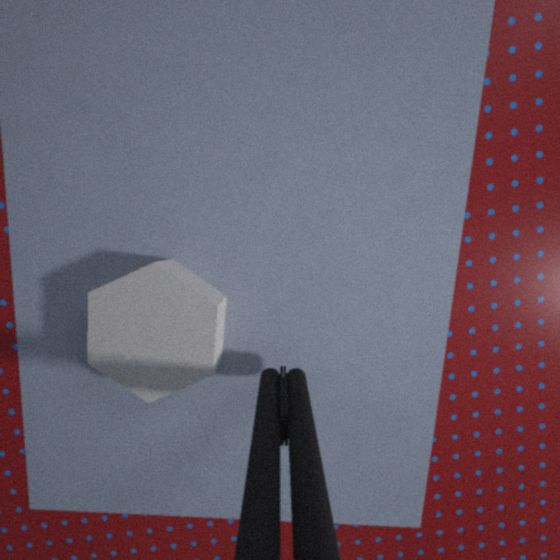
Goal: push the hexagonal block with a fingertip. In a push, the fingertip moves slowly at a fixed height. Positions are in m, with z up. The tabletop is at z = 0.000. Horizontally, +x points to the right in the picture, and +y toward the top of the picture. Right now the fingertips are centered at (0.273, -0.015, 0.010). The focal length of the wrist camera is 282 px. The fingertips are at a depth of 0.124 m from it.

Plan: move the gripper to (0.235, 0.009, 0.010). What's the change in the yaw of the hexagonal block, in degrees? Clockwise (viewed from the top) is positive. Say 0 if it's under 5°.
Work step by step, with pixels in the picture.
The push goes from (283, 378) to (193, 326).
In the picture, it goes mostly left.
The center of mass is at (161, 327).
The push's line passes above the center of mass.
Pushing left, above the center of mass, turns it counterclockwise.
Answer: -8

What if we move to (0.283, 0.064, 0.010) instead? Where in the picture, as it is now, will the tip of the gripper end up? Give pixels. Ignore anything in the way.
(307, 193)

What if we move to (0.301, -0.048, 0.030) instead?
(354, 482)
